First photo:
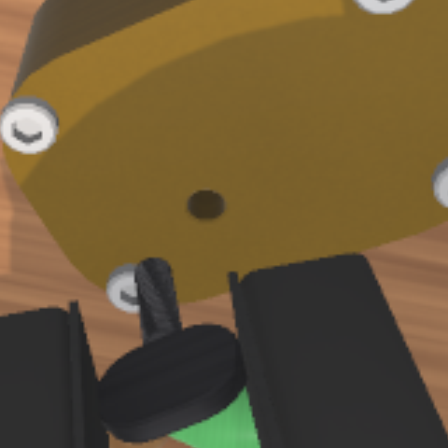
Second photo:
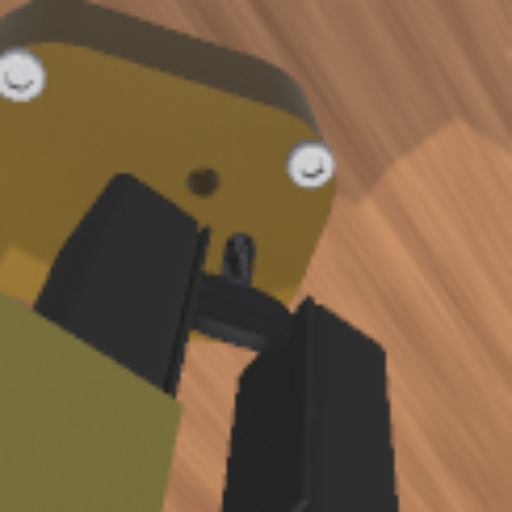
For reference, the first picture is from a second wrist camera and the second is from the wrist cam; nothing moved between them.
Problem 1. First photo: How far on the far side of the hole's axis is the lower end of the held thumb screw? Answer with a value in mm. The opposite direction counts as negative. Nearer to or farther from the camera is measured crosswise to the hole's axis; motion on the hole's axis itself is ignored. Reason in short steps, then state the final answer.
The first photo: tip at (152, 271), hole at (206, 207)
The second photo: tip at (240, 246), hole at (203, 182)
Let g be the gap along the axis, d the offset away from the first photo's camera, and s the offset to the right in the first photo
s ≈ -5.4 mm
In the first photo it looks 6.8 mm out along the axis: 0.61 g + 0.79 d + 0.03 s = 6.8
In the second photo it looks 8.4 mm out along the axis: 0.42 g - 0.55 d - 0.72 s = 8.4
Solving: g = 11.1 mm, d = 0.3 mm
Final answer: 0.3
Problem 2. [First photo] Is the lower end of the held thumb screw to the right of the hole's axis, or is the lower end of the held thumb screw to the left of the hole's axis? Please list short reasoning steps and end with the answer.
Tip at (152, 271), hole at (206, 207)
Gap along the axis ≈ 11.2 mm
Pushed straight in, it lands at (157, 206)
Its miss has a component of 48.9 px left
Scale that way ≈ 9.06 px/mm
Offset = 48.9 / 9.06 = 5.4 mm
Final answer: Left
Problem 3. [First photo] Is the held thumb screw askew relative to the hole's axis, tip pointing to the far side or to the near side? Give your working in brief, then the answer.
If it were straight, the held thumb screw would be seen about 41° from end-on
It's seen about 36° from end-on
Its tail end leans 41 - 36 = 5° to the near side, so its tip points to the far side
Final answer: Far side
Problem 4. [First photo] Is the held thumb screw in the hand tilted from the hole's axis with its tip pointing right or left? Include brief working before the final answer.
Tip at (152, 271)
20 mm back along its center line: (173, 406)
If it were straight, that would be at (142, 419)
The difference has a component of 30.7 px right
At about 11.44 px/mm, that's 30.7 / 11.44 = 2.7 mm
Its tail end leans asin(2.7 / 20) = 8° that way, so its tip points left
Final answer: Left
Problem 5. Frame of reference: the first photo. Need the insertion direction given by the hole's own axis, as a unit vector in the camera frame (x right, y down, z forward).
[0.13, -0.61, 0.78]
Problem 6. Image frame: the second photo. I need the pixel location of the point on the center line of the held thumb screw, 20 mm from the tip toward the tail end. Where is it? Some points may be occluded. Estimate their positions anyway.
(228, 325)
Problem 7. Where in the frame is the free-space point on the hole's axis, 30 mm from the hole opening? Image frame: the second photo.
(220, 297)
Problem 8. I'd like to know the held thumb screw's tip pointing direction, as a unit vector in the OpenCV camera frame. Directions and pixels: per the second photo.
[0.00, -0.47, 0.88]
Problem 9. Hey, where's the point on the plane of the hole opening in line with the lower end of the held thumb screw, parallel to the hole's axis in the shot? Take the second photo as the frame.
(233, 207)
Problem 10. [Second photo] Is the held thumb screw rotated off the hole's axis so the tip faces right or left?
Right
